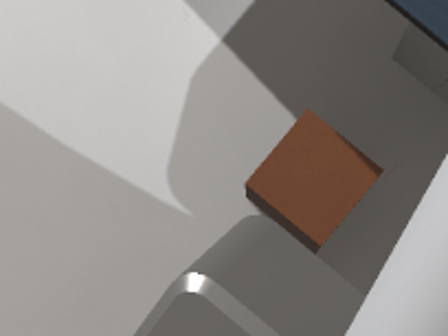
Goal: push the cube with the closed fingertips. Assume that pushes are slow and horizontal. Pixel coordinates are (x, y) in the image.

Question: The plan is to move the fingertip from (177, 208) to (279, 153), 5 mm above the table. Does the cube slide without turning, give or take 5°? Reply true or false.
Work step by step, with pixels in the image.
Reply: In the image, it goes mostly right.
The center of mass is at (311, 184). Projected to the push's height, it's at (310, 189).
The push's line passes above the center of mass.
Pushing right, above the center of mass, turns it clockwise.
Answer: false
